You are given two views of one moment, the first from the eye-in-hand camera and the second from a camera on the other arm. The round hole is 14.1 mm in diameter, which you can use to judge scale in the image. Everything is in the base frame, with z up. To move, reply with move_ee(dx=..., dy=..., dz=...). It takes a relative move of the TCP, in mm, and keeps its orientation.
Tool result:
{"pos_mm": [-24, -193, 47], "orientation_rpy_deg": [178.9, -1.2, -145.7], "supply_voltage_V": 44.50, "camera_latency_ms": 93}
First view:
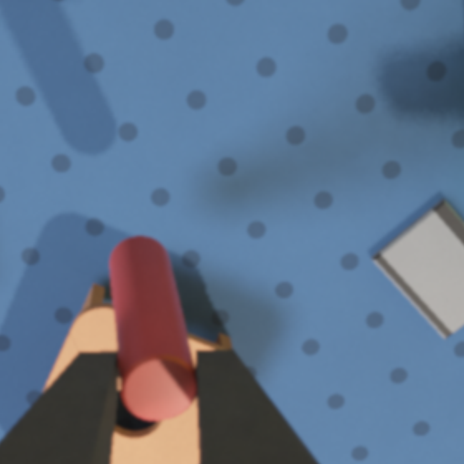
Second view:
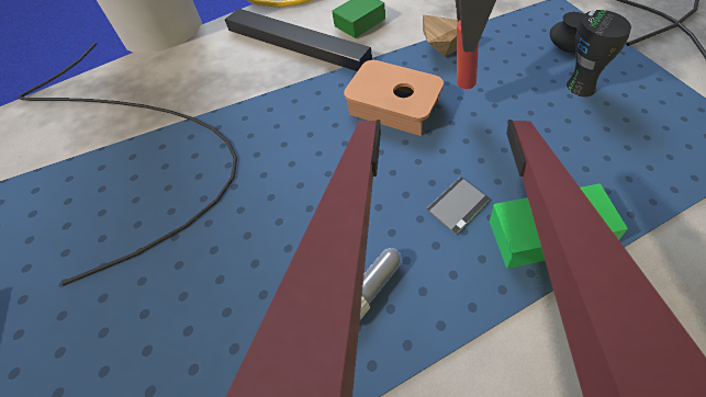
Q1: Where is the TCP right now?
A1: [-24, -193, 47]

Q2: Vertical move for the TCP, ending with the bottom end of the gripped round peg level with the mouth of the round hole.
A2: move_ee(dx=0, dy=0, dz=-7)

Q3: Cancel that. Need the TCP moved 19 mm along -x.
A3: move_ee(dx=-19, dy=0, dz=0)
